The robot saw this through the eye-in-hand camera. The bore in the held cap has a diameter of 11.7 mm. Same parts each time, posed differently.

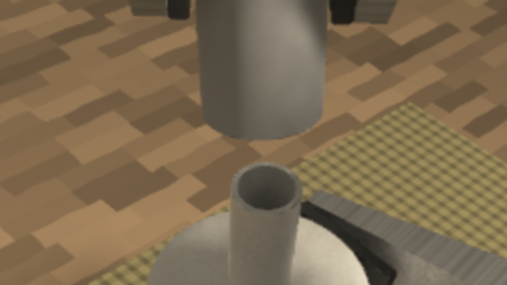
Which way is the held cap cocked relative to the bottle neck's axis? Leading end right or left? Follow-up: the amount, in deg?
right, 4°
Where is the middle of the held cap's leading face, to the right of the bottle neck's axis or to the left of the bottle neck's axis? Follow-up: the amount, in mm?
left, 1.3 mm
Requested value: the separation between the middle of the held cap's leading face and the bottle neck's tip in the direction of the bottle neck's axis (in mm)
13.8 mm

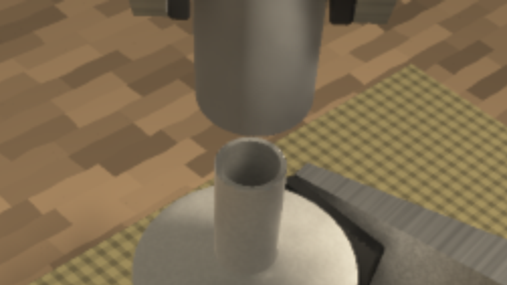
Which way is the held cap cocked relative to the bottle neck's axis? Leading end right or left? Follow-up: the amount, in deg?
0°
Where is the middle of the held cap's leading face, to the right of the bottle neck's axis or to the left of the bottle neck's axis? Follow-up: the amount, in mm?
0.0 mm
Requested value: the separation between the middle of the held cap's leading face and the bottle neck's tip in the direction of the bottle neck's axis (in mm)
11.4 mm

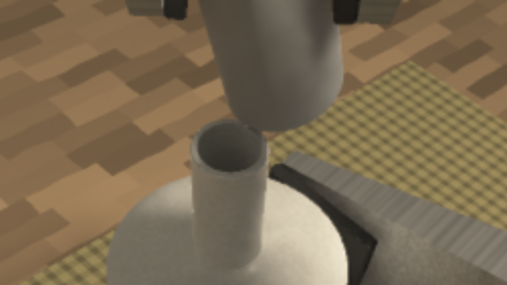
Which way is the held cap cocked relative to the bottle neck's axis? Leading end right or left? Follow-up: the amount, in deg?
right, 13°
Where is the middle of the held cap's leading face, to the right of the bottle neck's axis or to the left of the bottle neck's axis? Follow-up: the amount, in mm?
right, 6.7 mm
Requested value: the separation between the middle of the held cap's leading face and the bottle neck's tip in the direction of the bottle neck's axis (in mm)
4.4 mm

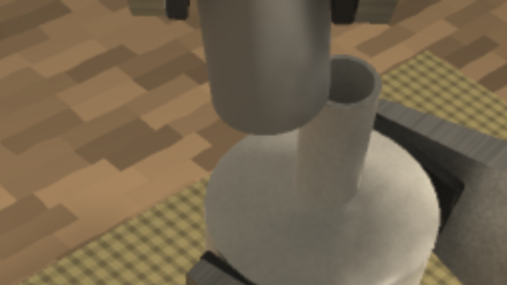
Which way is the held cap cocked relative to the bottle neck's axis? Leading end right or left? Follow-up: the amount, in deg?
right, 7°
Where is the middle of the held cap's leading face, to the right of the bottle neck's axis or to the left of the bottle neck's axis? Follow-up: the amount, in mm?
left, 9.6 mm
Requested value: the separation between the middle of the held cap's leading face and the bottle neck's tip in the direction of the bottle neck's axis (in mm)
2.7 mm

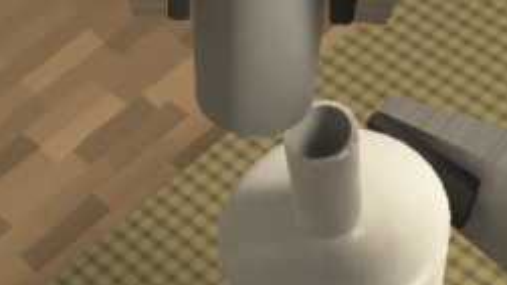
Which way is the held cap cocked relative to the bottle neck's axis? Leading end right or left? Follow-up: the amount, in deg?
left, 13°
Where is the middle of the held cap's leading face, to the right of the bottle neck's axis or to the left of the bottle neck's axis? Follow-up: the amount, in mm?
left, 7.9 mm
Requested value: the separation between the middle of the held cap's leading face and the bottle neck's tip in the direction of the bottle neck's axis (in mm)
8.5 mm
